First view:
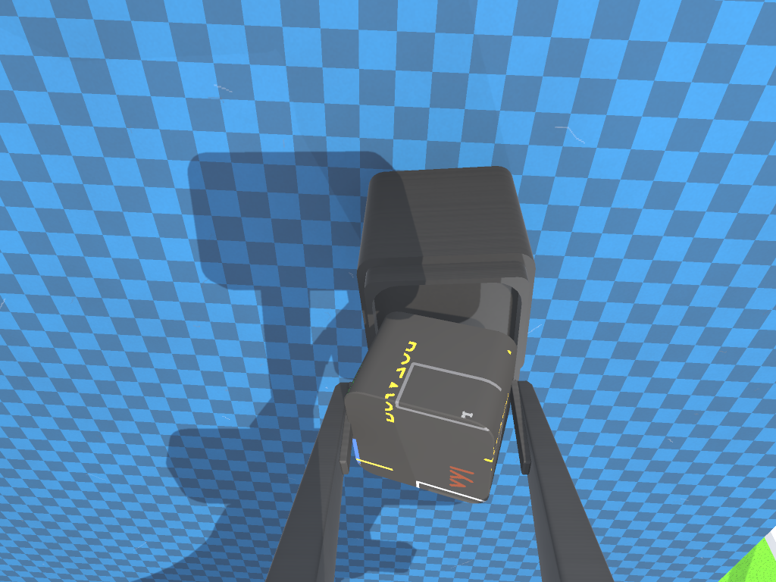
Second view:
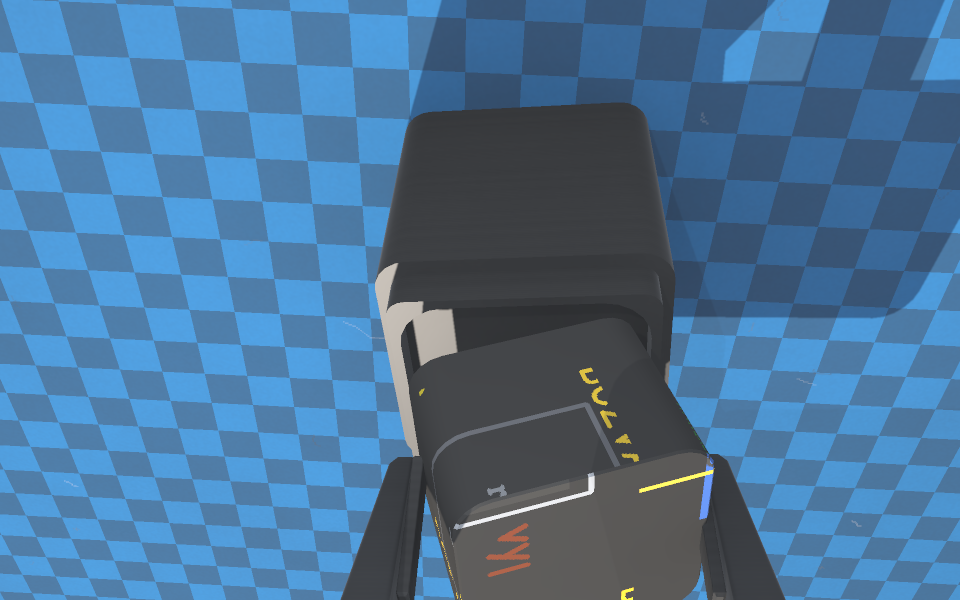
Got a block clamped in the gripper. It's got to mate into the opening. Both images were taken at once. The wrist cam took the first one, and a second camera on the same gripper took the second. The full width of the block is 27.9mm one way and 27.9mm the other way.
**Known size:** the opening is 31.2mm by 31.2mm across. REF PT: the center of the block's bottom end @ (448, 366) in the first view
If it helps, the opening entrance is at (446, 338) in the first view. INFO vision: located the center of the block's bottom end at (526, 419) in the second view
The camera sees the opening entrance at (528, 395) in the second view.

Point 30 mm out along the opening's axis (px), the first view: (452, 458)
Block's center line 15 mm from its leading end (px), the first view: (427, 422)
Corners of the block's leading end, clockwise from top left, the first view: (382, 307), (519, 334), (508, 420), (391, 391)
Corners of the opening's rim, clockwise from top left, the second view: (394, 310), (653, 301), (644, 469), (424, 473)
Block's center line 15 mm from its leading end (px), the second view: (566, 512)
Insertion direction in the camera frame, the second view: [0.04, -0.65, 0.76]
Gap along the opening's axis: 6.2 mm
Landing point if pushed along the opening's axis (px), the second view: (527, 383)
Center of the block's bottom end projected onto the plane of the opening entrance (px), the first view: (447, 345)
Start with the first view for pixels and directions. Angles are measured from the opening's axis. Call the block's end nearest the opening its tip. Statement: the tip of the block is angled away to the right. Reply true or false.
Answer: true
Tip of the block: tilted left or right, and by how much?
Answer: Right by 18°
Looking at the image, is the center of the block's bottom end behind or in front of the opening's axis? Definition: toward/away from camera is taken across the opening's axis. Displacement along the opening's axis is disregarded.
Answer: Behind
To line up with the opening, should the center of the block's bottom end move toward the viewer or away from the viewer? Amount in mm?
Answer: 2.3 mm toward
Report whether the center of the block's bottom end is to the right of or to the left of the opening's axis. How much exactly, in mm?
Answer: 0.0 mm
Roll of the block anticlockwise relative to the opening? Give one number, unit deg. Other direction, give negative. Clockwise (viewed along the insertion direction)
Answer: -1
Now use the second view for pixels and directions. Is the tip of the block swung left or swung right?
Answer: It's swung left.
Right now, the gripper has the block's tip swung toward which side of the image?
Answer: Left
